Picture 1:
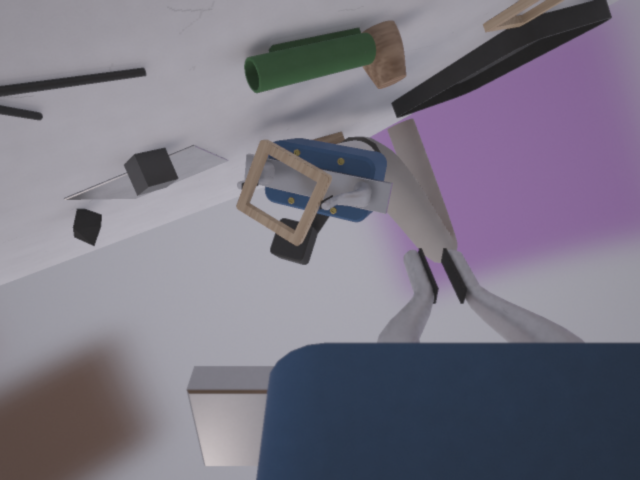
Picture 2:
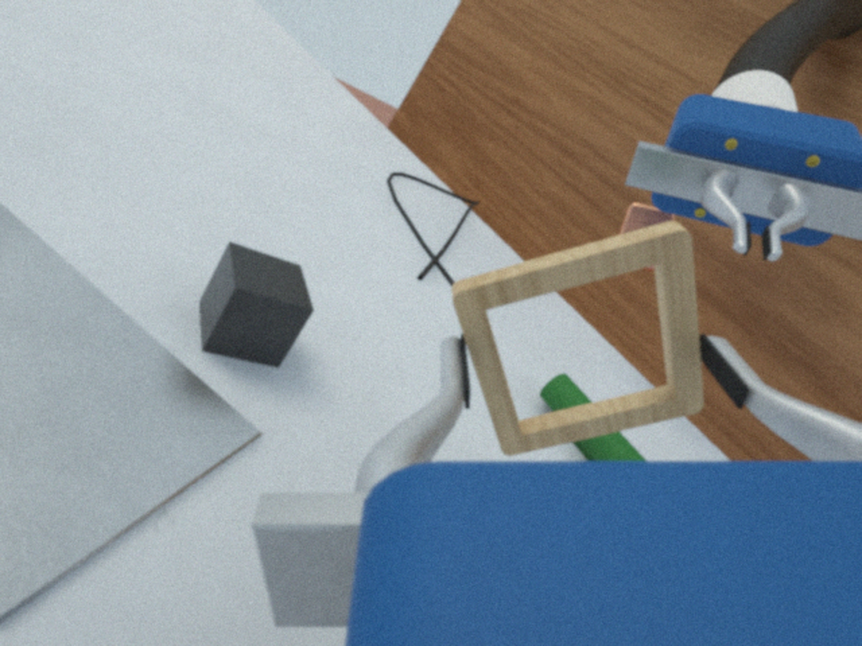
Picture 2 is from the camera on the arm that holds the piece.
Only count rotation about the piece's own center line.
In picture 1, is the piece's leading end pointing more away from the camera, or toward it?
Toward

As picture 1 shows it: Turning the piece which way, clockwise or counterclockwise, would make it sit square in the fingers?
Counterclockwise
